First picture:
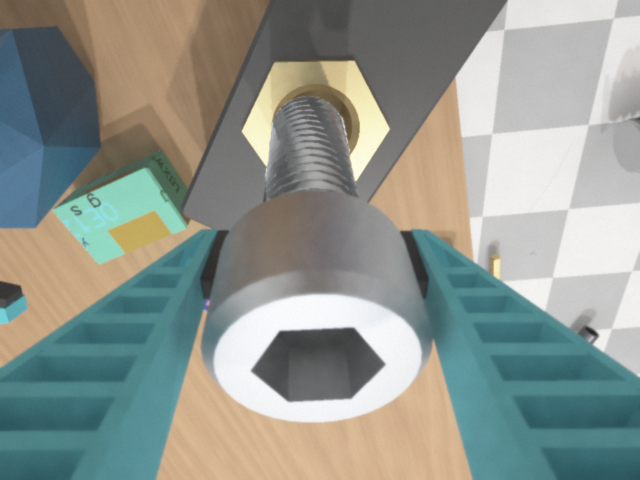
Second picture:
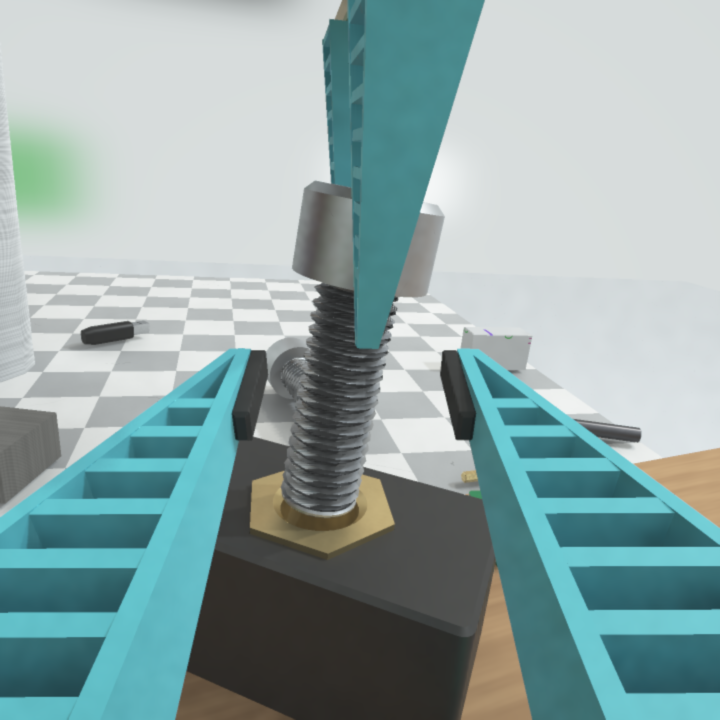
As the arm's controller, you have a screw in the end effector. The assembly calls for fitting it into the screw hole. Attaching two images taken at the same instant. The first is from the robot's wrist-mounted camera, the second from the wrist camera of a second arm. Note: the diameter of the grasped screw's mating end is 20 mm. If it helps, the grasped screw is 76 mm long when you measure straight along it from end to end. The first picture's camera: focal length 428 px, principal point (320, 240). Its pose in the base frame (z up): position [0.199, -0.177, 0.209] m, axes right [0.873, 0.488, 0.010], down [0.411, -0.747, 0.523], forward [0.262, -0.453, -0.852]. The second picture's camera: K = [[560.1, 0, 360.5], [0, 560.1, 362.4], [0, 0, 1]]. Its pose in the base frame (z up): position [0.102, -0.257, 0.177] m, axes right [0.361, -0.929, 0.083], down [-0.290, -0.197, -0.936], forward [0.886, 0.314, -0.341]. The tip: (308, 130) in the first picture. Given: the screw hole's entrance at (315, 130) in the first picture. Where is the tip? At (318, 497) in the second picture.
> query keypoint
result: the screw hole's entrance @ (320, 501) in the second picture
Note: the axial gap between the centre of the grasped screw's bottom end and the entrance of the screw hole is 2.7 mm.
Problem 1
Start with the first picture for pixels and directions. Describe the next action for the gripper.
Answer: Swing the screw's tail end 6 degrees nearer to the camera, pivoting on its tip. Shift the screw 2 mm to the right and 1 mm further from the camera. Then guide it straight in.
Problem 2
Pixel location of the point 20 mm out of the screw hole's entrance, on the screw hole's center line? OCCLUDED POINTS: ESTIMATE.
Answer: (315, 155)
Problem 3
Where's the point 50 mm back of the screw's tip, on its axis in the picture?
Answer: (313, 245)
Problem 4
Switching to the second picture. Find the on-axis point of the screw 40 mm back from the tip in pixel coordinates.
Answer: (346, 349)
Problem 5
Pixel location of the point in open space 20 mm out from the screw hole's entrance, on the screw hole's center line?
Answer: (325, 432)
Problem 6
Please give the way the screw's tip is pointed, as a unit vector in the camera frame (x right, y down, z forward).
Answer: [-0.19, 0.94, 0.29]
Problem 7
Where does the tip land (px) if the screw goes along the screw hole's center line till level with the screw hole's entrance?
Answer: (317, 506)
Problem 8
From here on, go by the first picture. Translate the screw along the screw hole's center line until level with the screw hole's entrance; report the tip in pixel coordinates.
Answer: (308, 127)
